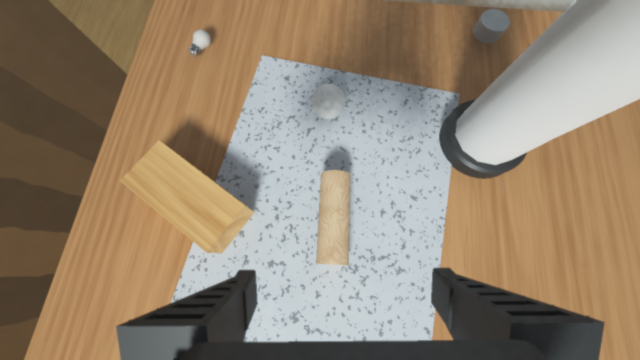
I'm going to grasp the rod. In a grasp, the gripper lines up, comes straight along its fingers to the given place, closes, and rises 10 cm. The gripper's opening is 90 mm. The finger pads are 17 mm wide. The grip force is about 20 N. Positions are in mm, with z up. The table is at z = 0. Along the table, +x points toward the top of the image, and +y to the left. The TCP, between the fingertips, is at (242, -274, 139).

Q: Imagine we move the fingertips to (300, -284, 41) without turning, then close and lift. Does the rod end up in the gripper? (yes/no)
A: no

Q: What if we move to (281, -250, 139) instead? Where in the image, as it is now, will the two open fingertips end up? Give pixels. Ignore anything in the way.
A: (218, 213) and (378, 211)

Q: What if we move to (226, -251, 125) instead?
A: (219, 316) and (382, 314)
